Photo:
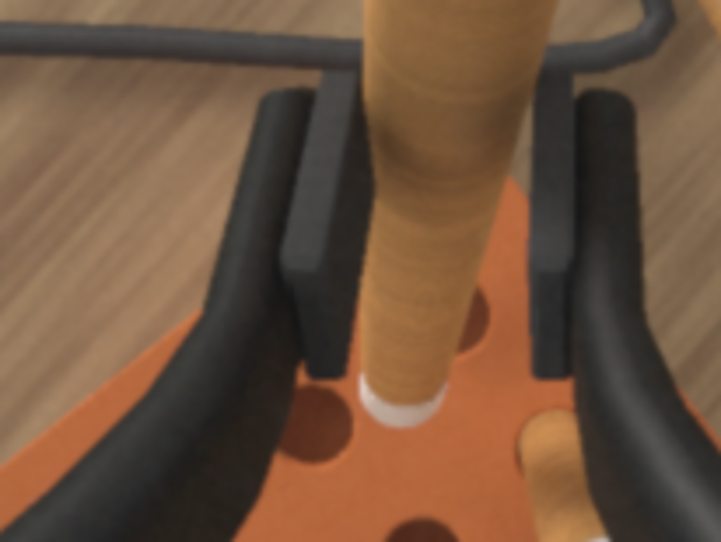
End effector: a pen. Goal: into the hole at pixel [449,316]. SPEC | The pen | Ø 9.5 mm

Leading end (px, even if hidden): (402, 387)
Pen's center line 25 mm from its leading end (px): (410, 332)
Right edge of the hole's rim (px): (490, 316)
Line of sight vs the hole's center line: 4 degrees
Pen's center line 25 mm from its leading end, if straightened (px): (388, 419)
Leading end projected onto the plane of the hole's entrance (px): (408, 373)
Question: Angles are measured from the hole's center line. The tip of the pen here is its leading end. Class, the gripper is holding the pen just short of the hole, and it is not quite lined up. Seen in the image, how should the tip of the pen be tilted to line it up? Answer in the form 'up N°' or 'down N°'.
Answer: up 19°
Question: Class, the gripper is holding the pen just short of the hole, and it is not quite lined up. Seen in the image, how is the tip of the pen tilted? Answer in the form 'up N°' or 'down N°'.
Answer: down 19°
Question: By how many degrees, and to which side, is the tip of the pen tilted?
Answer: 5° to the left
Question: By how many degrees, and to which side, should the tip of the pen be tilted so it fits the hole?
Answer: 5° to the right
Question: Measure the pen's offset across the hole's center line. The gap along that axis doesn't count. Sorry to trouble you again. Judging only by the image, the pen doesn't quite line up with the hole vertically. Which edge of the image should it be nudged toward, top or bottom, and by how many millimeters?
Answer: Top, 7.0 mm
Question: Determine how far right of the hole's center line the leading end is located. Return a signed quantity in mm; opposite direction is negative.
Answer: -5.1
